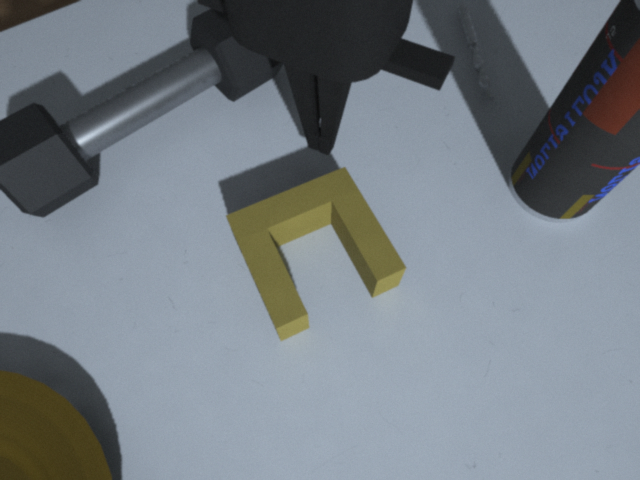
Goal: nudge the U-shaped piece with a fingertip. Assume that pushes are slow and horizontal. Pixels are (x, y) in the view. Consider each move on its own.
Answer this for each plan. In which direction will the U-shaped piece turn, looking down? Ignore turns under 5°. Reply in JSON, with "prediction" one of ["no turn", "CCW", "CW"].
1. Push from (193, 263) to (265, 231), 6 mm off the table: {"prediction": "CW"}
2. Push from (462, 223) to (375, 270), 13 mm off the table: {"prediction": "CW"}
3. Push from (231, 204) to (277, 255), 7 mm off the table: {"prediction": "CCW"}
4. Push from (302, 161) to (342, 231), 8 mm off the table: {"prediction": "CW"}
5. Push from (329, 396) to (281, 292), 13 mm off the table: {"prediction": "CW"}
